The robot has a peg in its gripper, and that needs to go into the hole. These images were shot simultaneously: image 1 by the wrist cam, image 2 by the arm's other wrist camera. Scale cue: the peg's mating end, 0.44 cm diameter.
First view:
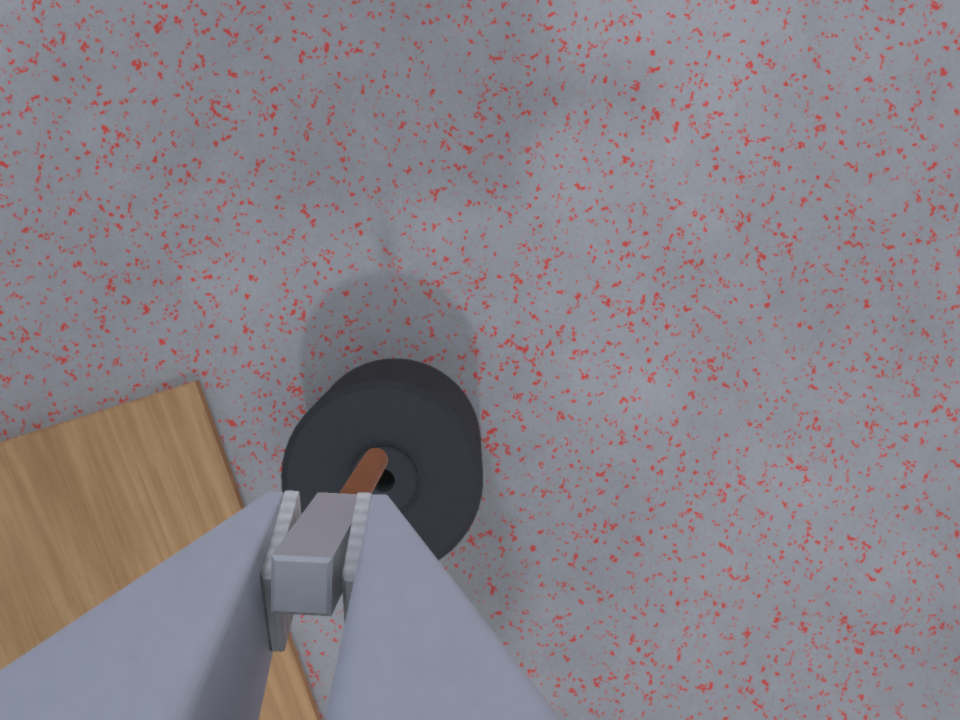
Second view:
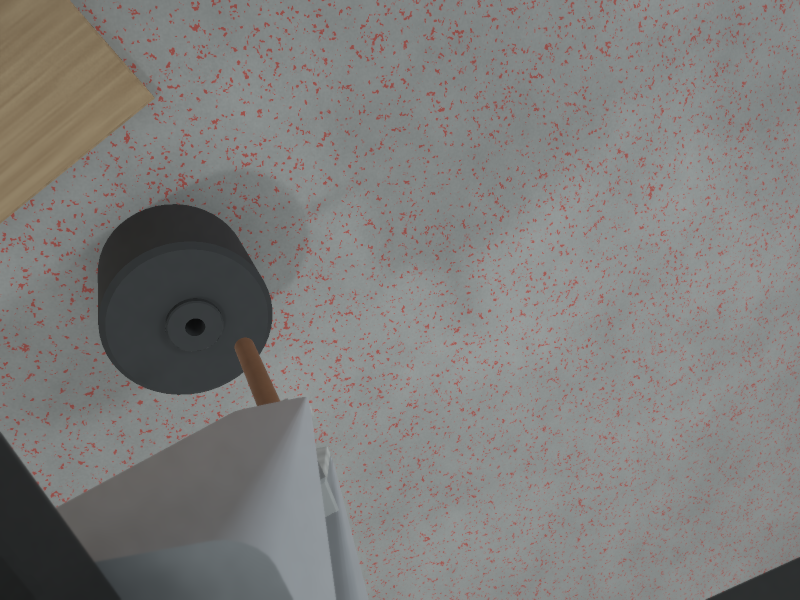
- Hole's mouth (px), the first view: [383, 480]
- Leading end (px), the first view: [375, 459]
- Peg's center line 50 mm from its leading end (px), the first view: [318, 556]
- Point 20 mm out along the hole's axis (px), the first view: [372, 509]
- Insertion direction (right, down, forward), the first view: [-0.01, -0.13, 0.99]
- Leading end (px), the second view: [244, 346]
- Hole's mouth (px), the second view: [195, 327]
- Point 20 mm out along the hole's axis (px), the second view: [206, 364]
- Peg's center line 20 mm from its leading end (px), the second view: [261, 386]
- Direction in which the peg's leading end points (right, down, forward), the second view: [-0.37, -0.35, 0.86]
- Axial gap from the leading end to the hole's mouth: 18.8 mm
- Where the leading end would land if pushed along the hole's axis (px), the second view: [230, 313]
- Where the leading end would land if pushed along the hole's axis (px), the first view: [385, 437]
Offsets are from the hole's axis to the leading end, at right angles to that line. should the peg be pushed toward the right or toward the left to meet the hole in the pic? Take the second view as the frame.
toward the left
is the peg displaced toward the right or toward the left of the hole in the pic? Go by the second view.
toward the right
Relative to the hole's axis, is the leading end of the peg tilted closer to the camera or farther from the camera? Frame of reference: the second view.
Farther
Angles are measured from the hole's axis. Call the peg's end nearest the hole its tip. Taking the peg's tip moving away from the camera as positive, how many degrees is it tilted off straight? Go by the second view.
2.2°
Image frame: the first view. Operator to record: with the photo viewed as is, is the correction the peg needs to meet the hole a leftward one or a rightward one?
Leftward
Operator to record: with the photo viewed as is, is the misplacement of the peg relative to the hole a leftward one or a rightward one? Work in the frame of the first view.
Rightward
